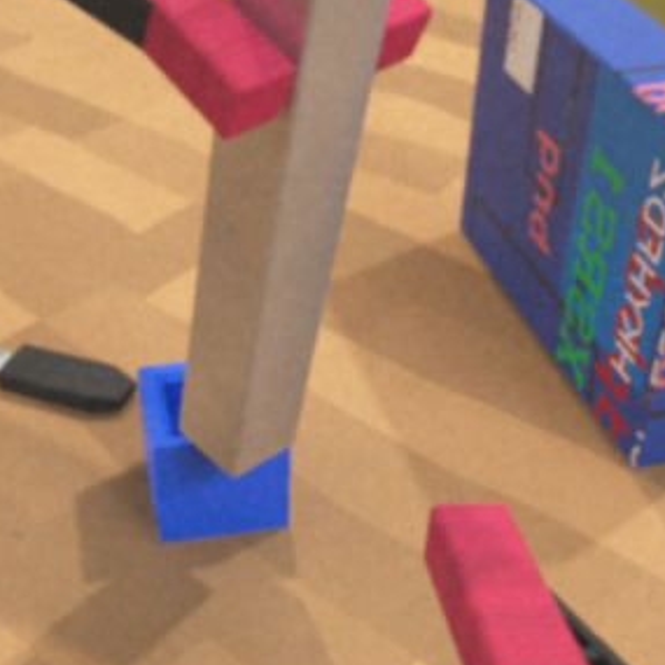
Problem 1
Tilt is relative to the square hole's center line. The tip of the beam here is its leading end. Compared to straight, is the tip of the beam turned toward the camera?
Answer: No
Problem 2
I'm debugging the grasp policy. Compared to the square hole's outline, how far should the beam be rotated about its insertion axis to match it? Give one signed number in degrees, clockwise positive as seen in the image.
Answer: 32°
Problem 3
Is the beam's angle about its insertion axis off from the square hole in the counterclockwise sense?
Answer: Yes.
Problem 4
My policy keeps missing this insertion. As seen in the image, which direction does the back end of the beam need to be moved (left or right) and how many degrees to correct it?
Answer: Left, 7 degrees
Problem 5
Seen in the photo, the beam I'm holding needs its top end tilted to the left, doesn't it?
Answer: Yes
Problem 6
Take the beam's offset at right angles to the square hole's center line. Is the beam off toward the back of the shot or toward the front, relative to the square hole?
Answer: Toward the front
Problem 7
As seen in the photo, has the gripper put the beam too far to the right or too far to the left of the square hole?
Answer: It has put it too far to the right.
